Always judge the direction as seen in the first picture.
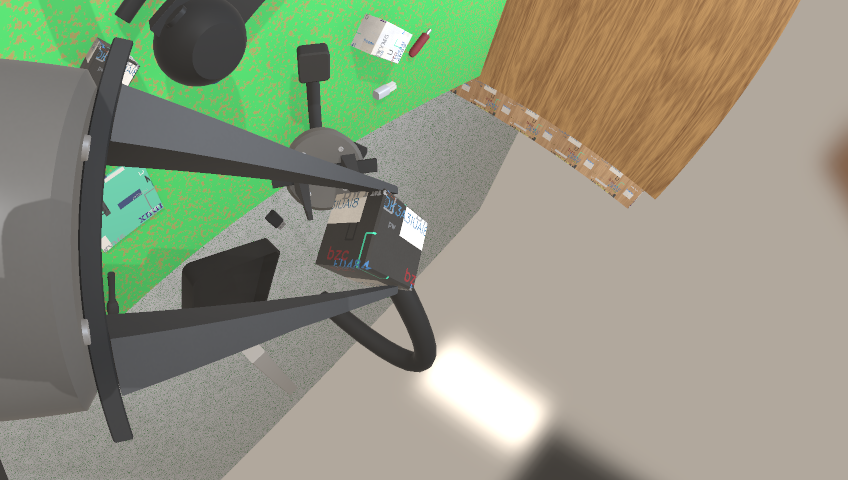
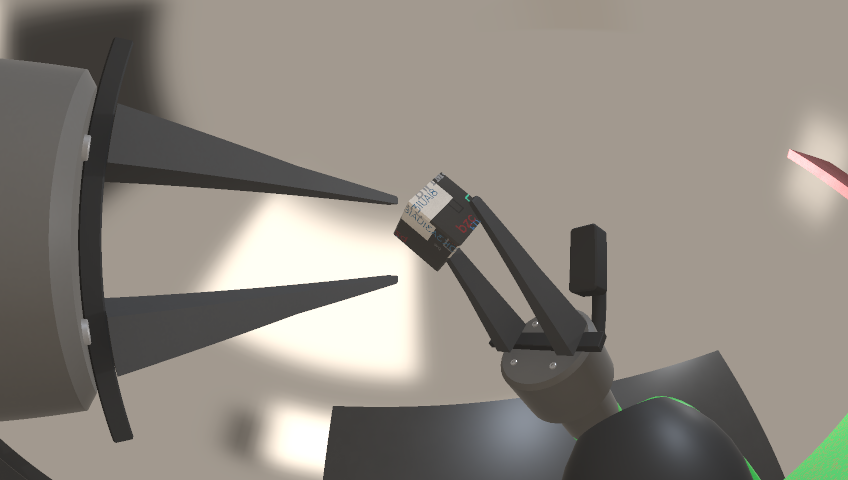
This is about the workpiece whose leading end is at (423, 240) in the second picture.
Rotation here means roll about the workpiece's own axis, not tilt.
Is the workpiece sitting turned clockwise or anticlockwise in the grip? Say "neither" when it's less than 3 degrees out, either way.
Clockwise
